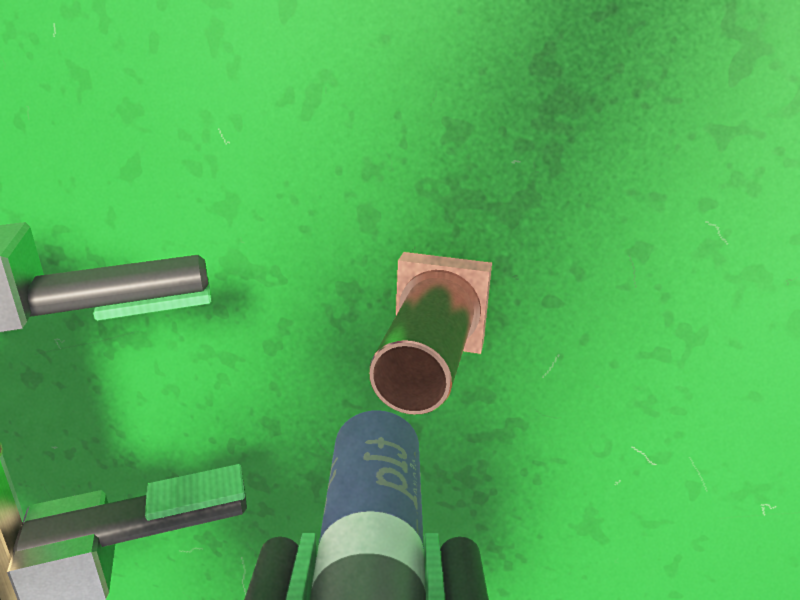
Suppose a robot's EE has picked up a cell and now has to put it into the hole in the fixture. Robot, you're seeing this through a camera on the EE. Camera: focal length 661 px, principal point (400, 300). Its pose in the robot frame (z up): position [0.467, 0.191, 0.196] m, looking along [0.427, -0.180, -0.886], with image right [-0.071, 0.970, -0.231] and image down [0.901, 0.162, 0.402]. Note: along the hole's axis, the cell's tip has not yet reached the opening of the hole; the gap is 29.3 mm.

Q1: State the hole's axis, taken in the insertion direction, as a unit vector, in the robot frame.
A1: [0.00, 0.00, -1.00]
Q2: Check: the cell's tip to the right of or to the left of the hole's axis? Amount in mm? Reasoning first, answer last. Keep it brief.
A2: Tip at (377, 445), hole at (409, 379)
Gap along the axis ≈ 29.3 mm
Pushed straight in, it lands at (406, 377)
Its miss has a component of 2.8 px left
Scale that way ≈ 3.89 px/mm
Offset = 2.8 / 3.89 = 0.7 mm
Answer: 0.7 mm left
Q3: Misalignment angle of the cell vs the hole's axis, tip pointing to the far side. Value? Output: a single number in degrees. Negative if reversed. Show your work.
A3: Tip at (377, 445)
30 mm back along its center line: (371, 542)
If it were straight, that would be at (333, 546)
The difference has a component of 15.6 px to the near side
At about 4.06 px/mm, that's 15.6 / 4.06 = 3.8 mm
Its rear end leans asin(3.8 / 30) = 7° that way, so its tip points to the far side
Answer: 7
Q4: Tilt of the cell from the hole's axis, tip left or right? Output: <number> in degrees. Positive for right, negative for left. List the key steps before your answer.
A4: Tip at (377, 445)
30 mm back along its center line: (371, 542)
If it were straight, that would be at (333, 546)
The difference has a component of 33.8 px right
At about 5.66 px/mm, that's 33.8 / 5.66 = 6.0 mm
Its rear end leans asin(6.0 / 30) = 12° that way, so its tip points left
Answer: -12
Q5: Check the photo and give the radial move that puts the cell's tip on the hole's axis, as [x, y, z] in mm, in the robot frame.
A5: [0.3, 0.7, 0.0]
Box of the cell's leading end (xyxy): [335, 409, 418, 480]
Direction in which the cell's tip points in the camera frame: [0.00, -0.36, 0.93]
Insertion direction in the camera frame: [0.23, -0.40, 0.89]
